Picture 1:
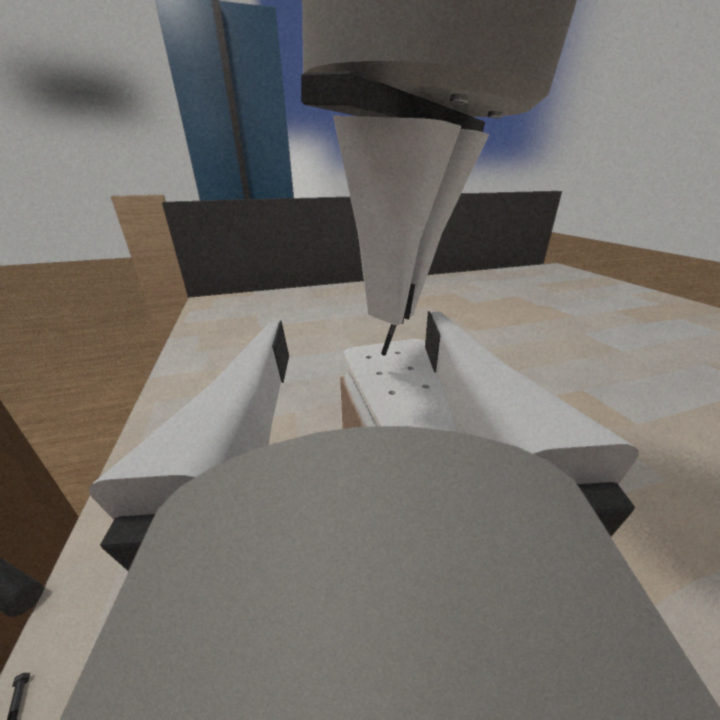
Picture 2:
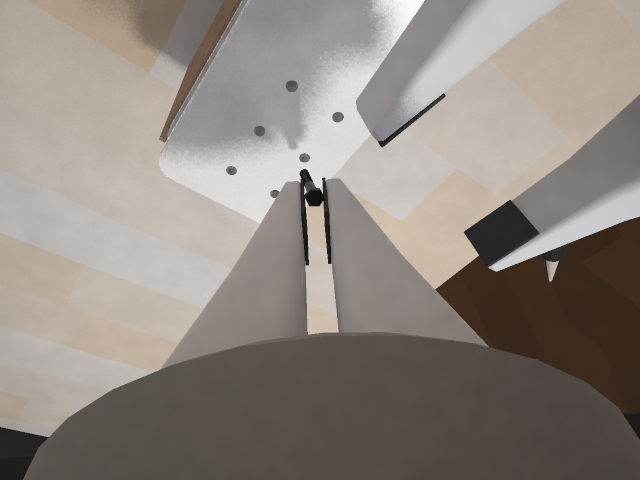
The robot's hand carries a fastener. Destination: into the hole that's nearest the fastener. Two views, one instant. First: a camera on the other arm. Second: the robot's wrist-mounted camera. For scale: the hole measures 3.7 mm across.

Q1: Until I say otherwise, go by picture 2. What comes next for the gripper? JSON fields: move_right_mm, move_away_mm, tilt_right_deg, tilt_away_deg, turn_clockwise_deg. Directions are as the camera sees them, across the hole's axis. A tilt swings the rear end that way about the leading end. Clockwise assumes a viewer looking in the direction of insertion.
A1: {"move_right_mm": 0.4, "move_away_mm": 1.9, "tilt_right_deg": -6, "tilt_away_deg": 19, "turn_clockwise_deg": 0}
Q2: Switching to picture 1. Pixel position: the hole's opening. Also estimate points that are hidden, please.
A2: [379, 373]
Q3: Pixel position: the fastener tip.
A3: [383, 353]
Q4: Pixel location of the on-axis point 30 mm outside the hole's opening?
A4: [380, 319]
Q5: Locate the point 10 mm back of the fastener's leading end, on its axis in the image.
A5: [388, 339]
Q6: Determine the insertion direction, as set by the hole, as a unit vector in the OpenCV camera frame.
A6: [0.01, 0.87, 0.49]
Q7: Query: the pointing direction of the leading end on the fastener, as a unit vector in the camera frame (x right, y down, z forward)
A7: [-0.20, 0.69, 0.70]
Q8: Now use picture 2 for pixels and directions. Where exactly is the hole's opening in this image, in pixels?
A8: [304, 157]
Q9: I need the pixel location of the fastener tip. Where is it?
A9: [304, 173]
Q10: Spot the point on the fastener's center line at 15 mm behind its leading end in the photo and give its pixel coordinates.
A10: [309, 186]
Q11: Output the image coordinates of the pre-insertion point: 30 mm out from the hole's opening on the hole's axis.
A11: [307, 214]
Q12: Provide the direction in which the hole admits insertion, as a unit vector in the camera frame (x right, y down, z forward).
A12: [-0.05, -0.68, 0.73]
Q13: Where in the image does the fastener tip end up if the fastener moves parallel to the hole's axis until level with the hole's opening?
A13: [303, 153]
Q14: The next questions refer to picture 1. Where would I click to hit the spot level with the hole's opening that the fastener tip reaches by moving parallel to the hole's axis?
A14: [382, 374]
